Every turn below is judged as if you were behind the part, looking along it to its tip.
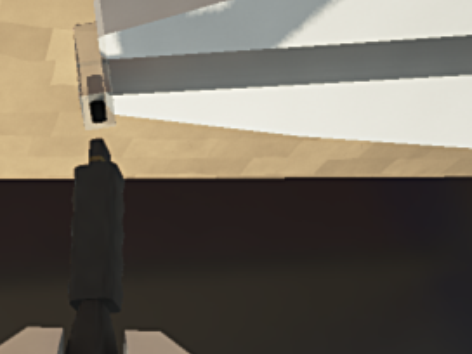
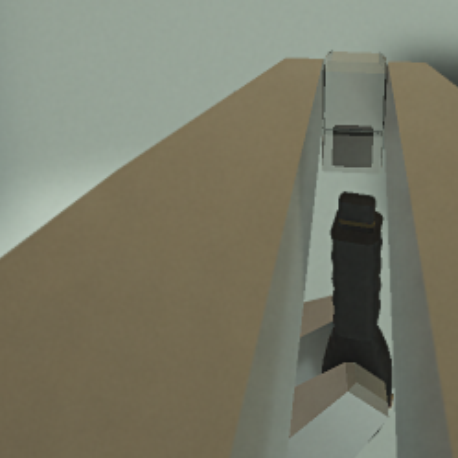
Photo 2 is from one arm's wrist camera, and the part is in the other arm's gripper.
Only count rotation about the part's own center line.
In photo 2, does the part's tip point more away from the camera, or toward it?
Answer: toward
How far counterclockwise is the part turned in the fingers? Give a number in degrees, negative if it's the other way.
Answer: 18
